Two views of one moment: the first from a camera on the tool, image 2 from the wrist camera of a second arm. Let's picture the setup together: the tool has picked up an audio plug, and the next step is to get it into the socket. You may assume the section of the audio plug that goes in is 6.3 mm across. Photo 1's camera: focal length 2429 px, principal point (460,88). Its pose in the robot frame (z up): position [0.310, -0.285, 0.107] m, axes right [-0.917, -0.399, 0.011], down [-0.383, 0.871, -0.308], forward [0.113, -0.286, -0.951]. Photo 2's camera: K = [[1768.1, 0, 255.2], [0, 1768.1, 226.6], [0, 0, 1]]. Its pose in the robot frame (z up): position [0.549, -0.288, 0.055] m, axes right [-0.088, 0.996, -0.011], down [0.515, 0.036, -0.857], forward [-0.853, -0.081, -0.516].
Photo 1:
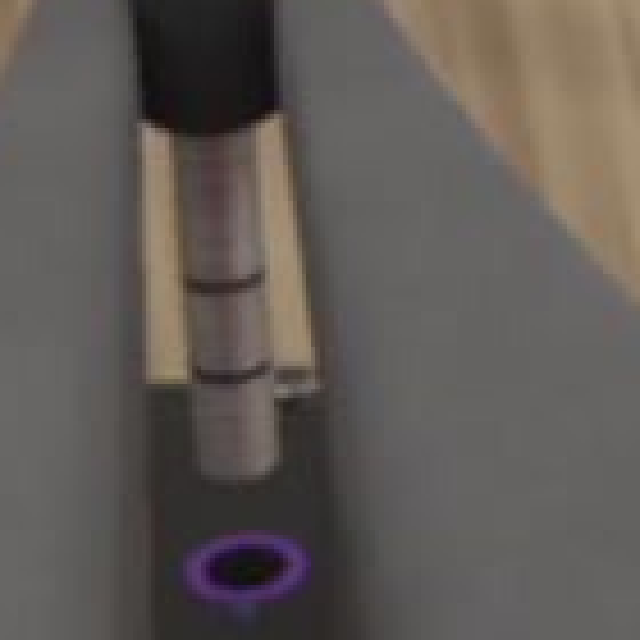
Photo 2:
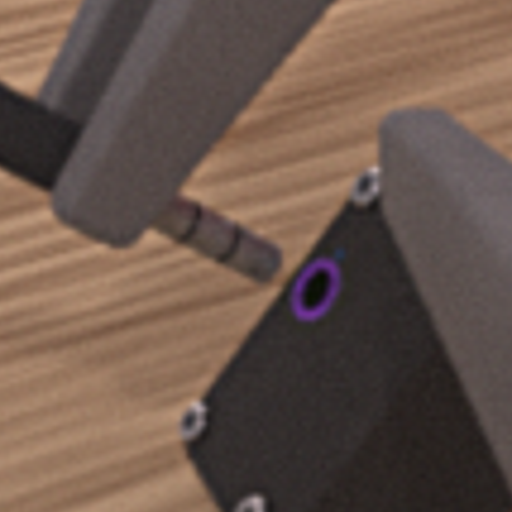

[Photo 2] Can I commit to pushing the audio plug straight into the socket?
Yes. It's lined up and straight, so guide it straight in.
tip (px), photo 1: (238,469)
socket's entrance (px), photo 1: (245,567)
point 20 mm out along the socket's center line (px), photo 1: (226,340)
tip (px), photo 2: (272,266)
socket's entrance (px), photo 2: (315,289)
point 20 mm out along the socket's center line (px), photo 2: (214,237)
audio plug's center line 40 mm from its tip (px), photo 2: (51,152)
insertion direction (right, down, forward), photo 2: [0.73, 0.38, 0.57]
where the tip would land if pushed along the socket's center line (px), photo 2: (315,288)
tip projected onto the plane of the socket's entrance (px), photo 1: (247,568)

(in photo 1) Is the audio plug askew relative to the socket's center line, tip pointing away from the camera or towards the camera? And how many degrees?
0°

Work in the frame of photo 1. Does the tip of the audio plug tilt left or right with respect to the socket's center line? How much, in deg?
0°

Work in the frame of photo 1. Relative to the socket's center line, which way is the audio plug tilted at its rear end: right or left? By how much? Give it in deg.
0°
